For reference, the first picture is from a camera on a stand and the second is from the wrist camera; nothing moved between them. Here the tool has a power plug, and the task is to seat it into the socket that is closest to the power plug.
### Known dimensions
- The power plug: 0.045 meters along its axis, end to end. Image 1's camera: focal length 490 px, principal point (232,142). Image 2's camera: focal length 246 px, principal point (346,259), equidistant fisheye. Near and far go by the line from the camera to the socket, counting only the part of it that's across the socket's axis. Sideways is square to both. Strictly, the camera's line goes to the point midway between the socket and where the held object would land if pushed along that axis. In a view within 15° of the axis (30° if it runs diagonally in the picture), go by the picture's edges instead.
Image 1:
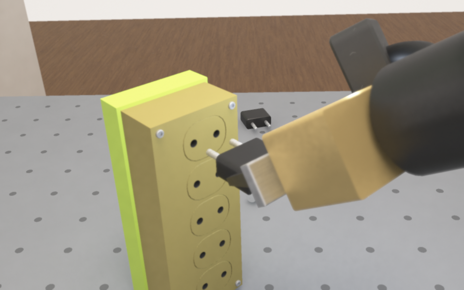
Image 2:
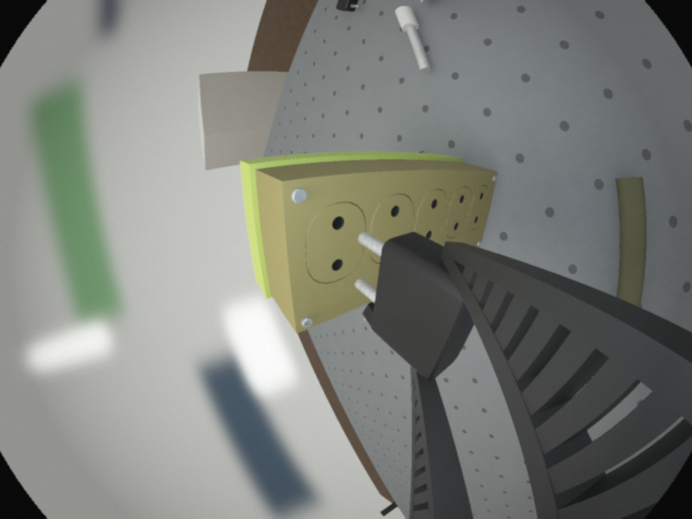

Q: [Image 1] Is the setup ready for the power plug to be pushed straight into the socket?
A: Yes. It's lined up and straight, so slide it straight in.
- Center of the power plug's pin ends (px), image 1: (220,146)
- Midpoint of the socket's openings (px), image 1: (205,138)
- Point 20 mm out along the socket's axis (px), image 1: (225,149)
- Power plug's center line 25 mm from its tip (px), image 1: (246,161)
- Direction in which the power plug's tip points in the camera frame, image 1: [-0.66, -0.35, 0.67]
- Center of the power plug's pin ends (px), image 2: (360,261)
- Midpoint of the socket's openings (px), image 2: (337,245)
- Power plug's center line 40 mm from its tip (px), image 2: (449,325)
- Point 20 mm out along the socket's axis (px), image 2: (369,267)
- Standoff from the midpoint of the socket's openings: 15.0 mm
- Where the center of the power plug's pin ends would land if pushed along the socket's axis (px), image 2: (337,245)
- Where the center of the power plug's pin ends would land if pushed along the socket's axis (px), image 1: (205,138)
